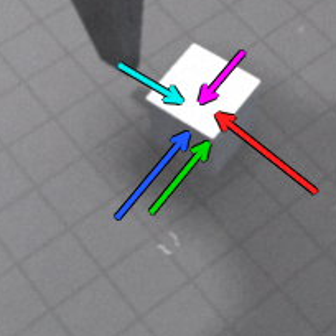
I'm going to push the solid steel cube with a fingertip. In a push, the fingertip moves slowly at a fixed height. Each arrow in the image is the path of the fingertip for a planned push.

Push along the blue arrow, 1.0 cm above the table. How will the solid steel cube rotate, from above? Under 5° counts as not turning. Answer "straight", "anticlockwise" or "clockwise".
straight
